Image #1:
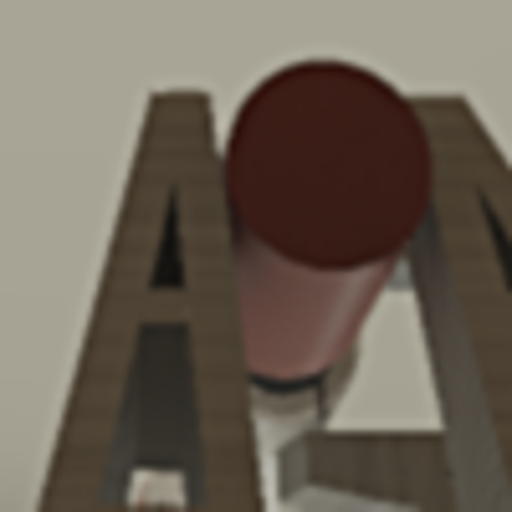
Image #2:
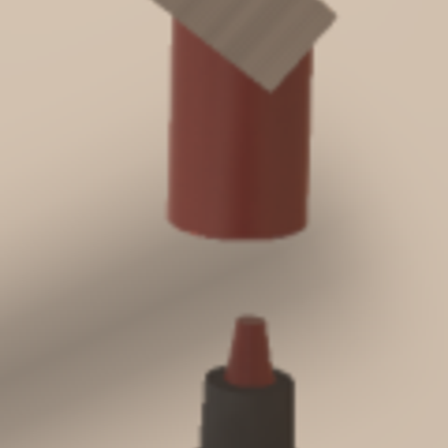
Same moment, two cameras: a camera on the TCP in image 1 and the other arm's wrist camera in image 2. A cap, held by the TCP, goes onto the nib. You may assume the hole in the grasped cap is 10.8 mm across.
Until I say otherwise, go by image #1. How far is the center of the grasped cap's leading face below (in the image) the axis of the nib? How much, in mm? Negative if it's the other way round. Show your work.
Leading end at (280, 282), nib at (299, 292)
Gap along the axis ≈ 9.1 mm
Pushed straight on, it lands at (269, 310)
Its miss has a component of 18.4 px toward the bottom of the picture
Scale that way ≈ 13.14 px/mm
Offset = 18.4 / 13.14 = 1.4 mm
Final answer: 1.4
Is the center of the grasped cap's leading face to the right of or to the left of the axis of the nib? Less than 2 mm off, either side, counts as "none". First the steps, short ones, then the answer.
Leading end at (280, 282), nib at (299, 292)
Gap along the axis ≈ 9.1 mm
Pushed straight on, it lands at (269, 310)
Its miss has a component of 30.9 px left
Scale that way ≈ 12.47 px/mm
Offset = 30.9 / 12.47 = 2.5 mm
Final answer: left
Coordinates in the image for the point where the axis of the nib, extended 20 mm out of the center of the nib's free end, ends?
(328, 226)
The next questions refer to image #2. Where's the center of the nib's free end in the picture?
(251, 320)
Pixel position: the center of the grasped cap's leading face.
(236, 223)
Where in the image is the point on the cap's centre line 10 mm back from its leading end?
(239, 123)
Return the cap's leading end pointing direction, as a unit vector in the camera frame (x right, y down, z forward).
[-0.02, 1.00, 0.10]
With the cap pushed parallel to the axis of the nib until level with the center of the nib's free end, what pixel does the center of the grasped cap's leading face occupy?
(234, 312)
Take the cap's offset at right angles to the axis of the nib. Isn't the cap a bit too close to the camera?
No
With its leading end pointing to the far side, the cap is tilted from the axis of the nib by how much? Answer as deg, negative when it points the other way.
0
